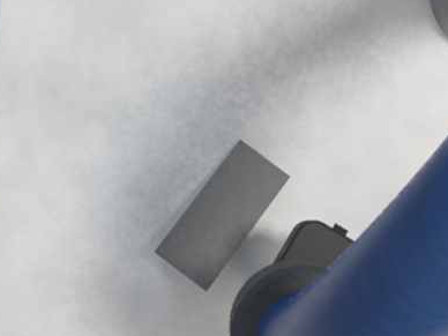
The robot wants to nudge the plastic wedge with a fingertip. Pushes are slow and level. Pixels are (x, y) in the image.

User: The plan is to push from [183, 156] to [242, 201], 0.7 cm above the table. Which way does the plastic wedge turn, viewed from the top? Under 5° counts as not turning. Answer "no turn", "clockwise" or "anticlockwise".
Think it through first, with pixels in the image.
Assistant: In the image, it goes mostly right.
The center of mass is at [212, 228].
The push's line passes above the center of mass.
Pushing right, above the center of mass, turns it clockwise.
Answer: clockwise
